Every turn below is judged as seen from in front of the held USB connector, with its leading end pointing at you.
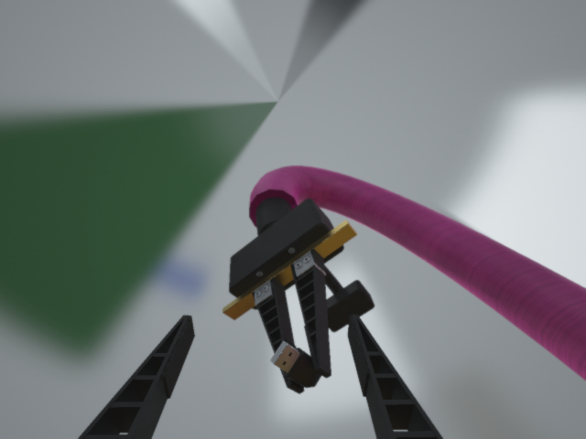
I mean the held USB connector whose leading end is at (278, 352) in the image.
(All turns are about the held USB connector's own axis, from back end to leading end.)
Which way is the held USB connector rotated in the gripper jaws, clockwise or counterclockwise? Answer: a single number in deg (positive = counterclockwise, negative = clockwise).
32
